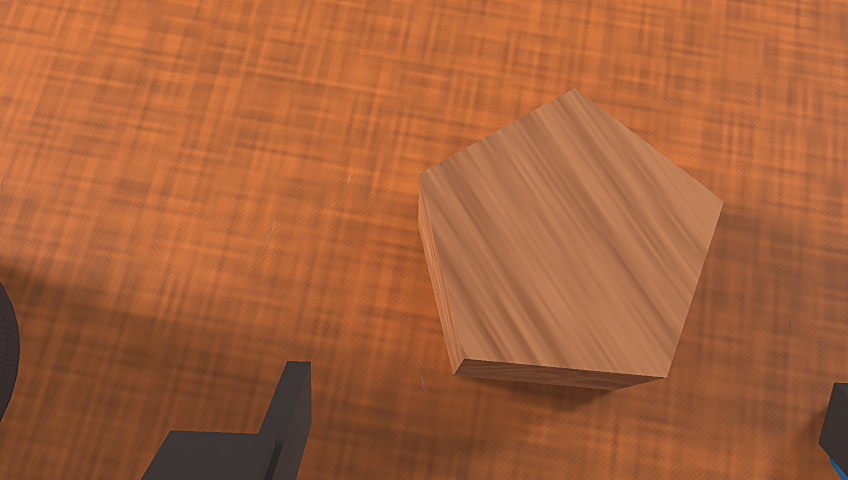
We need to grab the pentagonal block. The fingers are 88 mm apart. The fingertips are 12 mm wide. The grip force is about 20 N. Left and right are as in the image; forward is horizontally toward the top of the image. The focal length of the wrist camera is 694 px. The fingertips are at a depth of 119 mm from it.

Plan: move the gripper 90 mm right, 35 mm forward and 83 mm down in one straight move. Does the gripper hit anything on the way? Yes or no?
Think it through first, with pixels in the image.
Path of the gripper's tip: (568, 402) to (799, 299)
Height above the table: 83 mm to 0 mm
After 58 mm, a finger hits the pentagonal block at (512, 355).
Answer: Yes

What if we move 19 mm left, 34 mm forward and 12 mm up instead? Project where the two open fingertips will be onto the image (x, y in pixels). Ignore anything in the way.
(198, 177) and (723, 198)

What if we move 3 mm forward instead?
(312, 374) and (822, 394)

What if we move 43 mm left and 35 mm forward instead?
(83, 196) and (561, 215)

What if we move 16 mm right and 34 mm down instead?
(405, 402) and (806, 418)
